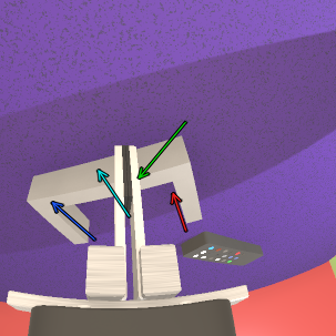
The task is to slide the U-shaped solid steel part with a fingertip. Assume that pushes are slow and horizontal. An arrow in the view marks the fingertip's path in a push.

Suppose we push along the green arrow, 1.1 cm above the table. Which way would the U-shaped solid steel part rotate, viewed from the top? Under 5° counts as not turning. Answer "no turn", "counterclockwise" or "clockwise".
clockwise
